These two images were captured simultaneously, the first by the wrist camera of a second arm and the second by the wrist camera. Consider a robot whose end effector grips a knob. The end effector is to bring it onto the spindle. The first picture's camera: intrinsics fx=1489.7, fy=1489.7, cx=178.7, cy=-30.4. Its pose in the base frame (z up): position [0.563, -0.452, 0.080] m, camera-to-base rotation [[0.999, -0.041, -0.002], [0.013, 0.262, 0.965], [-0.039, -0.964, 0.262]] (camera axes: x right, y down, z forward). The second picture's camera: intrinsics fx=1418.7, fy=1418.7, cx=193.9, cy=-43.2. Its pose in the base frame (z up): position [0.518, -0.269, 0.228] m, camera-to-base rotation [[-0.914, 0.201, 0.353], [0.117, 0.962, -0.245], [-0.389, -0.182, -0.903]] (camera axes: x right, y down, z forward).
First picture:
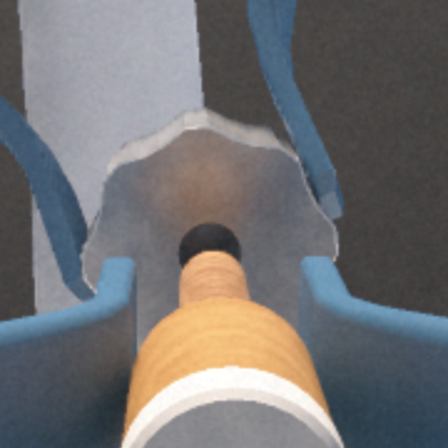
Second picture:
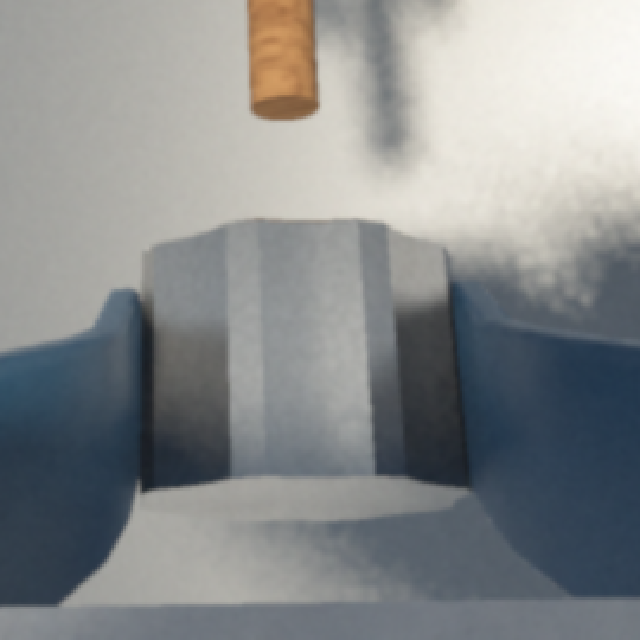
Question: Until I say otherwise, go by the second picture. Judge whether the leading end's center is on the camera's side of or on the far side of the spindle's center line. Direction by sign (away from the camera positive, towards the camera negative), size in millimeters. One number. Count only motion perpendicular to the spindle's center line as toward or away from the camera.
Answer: 0
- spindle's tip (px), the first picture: (213,284)
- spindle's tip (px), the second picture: (284,108)
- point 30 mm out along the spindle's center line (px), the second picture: (297,407)
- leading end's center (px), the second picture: (291,264)
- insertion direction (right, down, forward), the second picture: [-0.01, -0.88, 0.48]
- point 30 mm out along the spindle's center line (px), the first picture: (208,234)
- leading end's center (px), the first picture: (209,254)
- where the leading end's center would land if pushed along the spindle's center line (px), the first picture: (212,283)
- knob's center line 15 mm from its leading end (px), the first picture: (207,231)
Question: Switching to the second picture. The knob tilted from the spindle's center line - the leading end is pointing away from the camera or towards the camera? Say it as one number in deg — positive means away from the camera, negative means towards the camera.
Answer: 0
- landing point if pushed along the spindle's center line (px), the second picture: (284,108)
